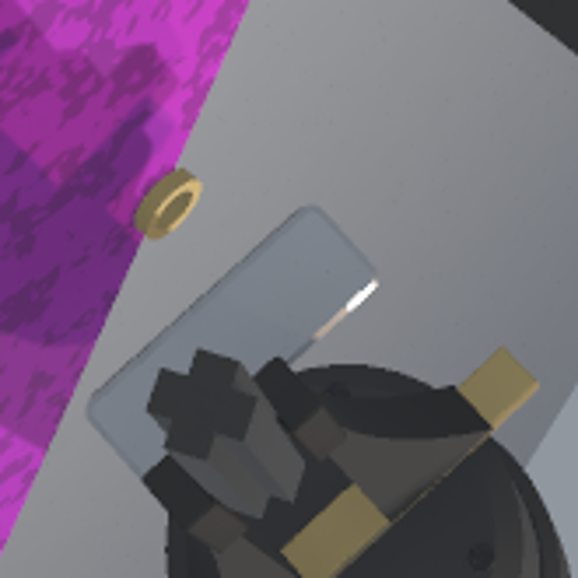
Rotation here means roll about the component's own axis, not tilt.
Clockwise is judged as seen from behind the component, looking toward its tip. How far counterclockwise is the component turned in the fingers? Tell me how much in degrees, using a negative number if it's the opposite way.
-31
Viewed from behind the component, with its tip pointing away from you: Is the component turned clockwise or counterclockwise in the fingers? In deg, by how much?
31° clockwise
